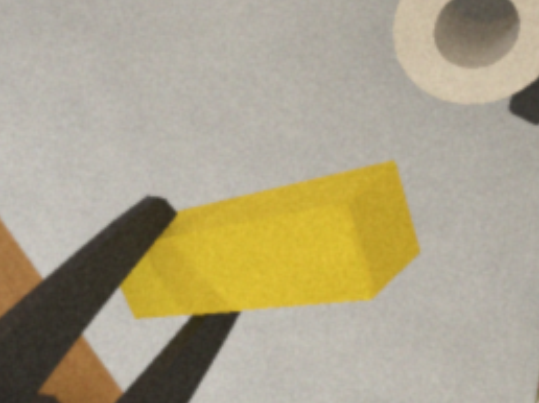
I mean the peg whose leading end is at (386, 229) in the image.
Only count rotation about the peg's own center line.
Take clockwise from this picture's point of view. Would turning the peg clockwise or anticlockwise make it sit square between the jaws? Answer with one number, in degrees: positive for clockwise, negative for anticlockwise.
-21
